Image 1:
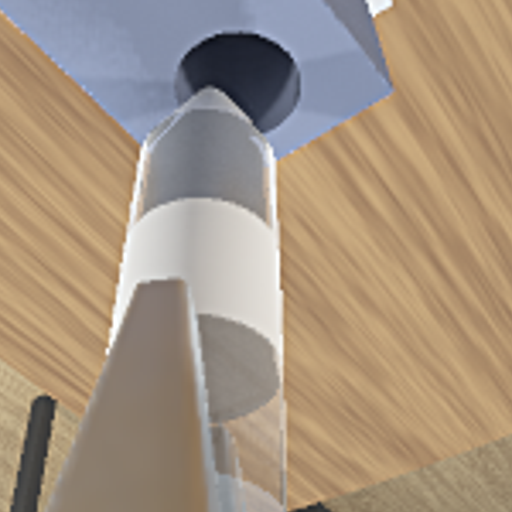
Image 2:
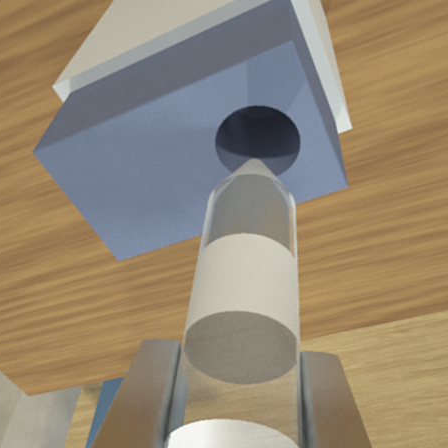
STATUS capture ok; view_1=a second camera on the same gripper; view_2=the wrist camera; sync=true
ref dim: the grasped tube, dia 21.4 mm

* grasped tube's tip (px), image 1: (210, 100)
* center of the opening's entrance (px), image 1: (237, 87)
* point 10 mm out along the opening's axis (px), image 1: (238, 118)
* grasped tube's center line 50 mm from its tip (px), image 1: (198, 307)
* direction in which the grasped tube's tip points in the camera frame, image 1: [0.07, -0.64, 0.77]
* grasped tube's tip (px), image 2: (254, 167)
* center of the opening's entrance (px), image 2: (257, 144)
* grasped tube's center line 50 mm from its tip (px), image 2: (244, 305)
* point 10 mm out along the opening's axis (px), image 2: (256, 165)
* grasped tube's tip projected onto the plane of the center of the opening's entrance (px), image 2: (254, 160)
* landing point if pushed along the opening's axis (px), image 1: (211, 89)
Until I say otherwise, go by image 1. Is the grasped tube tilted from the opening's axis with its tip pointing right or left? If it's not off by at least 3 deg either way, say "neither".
neither
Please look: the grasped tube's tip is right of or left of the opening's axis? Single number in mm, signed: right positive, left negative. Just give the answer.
-4.8
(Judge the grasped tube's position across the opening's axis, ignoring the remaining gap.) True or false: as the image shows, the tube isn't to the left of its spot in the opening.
False
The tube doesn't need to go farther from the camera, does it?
No, it doesn't.
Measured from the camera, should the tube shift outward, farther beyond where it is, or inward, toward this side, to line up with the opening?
Inward
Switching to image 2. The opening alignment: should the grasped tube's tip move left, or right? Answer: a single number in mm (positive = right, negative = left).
0.6
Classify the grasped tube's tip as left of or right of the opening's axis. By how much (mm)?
left, 0.6 mm
